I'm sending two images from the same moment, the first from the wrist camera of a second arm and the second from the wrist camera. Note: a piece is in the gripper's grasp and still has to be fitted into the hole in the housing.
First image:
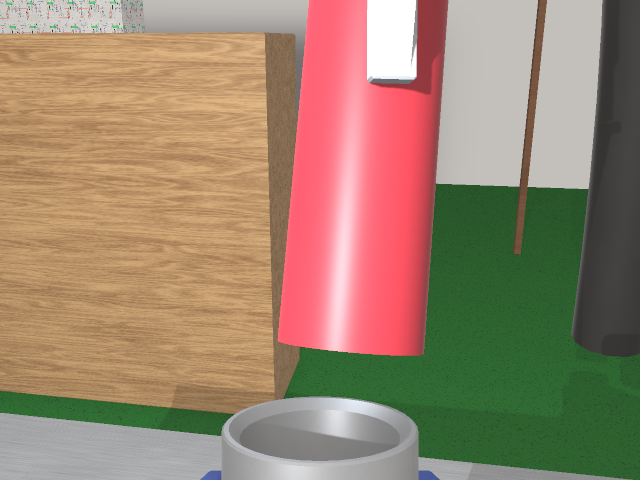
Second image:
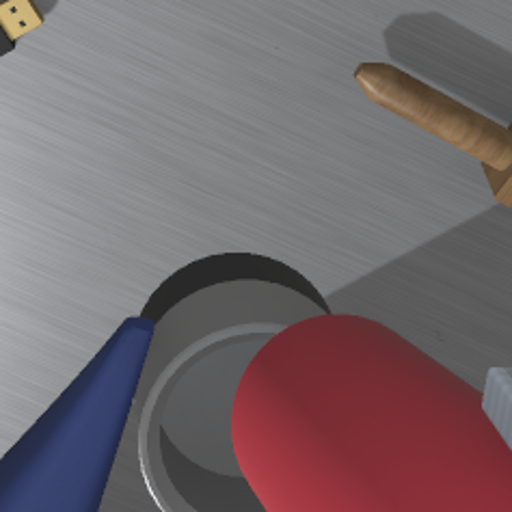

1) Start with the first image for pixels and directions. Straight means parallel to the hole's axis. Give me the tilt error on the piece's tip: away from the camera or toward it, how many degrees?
Toward the camera, 8°

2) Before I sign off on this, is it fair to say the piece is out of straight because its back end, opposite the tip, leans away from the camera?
Yes

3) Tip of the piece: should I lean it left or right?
Right.

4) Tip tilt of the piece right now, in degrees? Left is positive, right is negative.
+5°

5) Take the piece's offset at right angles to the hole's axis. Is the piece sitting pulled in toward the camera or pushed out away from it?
Pushed out away from the camera, 11.2 mm.

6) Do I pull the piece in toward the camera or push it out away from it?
Pull it in toward the camera, 11.2 mm.
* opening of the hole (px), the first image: (320, 424)
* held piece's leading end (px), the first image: (350, 346)
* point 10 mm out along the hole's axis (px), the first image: (320, 372)
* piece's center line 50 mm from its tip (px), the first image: (369, 112)
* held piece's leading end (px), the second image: (334, 419)
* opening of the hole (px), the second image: (260, 441)
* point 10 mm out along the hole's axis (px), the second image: (268, 471)
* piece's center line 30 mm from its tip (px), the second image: (408, 495)
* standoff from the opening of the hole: 12.7 mm
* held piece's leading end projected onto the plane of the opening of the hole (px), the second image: (320, 385)
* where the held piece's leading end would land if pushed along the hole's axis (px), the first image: (350, 406)
